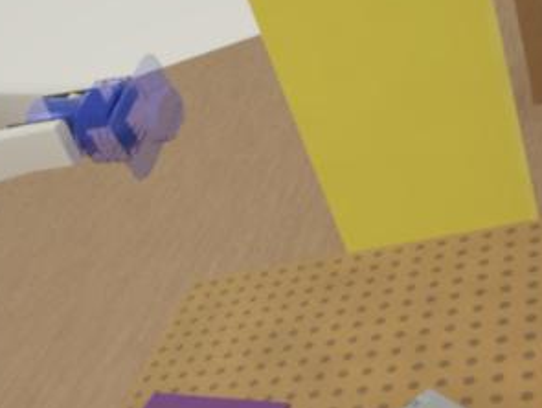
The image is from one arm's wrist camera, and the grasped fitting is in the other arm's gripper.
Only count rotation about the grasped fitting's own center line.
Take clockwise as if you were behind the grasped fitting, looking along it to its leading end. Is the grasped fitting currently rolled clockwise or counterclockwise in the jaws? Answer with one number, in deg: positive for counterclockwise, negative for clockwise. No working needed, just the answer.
-15
